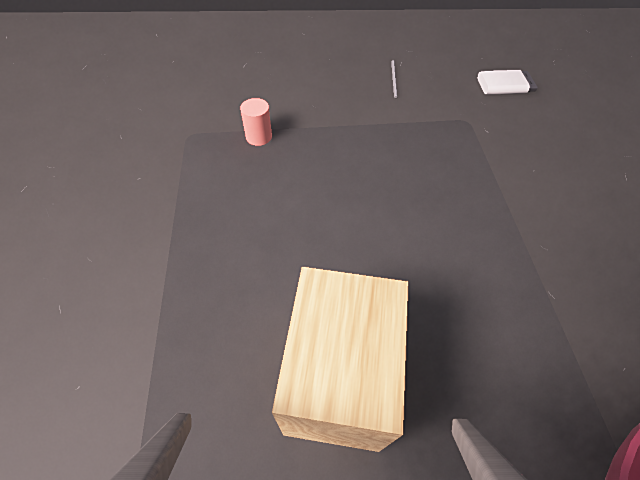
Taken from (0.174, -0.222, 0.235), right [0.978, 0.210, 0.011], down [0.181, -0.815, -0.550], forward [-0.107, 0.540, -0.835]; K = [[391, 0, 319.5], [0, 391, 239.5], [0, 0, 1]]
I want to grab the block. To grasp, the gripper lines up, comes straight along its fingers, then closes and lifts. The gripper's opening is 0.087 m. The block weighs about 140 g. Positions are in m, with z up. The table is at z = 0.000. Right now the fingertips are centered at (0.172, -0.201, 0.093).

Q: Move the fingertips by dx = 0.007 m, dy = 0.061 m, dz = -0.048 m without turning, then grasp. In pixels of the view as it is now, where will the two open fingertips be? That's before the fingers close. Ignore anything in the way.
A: (273, 313) and (441, 316)

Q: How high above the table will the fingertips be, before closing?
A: 0.045 m

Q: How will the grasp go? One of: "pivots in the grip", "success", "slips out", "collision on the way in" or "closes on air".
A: success

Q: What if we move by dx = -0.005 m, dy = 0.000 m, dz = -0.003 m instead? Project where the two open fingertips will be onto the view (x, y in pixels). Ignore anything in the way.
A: (180, 418) and (435, 423)

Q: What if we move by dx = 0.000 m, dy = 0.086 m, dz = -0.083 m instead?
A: (279, 297) and (417, 300)

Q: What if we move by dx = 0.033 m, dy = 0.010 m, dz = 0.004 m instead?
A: (293, 409) and (556, 415)

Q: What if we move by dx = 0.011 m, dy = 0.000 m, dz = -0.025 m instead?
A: (236, 438) and (462, 442)

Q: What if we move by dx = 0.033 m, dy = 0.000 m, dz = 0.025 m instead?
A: (282, 433) and (602, 440)

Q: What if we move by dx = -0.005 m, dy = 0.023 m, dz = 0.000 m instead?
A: (204, 350) and (441, 354)

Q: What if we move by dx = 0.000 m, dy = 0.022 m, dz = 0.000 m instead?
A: (214, 357) and (453, 362)

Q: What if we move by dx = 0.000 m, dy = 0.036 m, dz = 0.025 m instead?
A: (213, 293) and (477, 298)
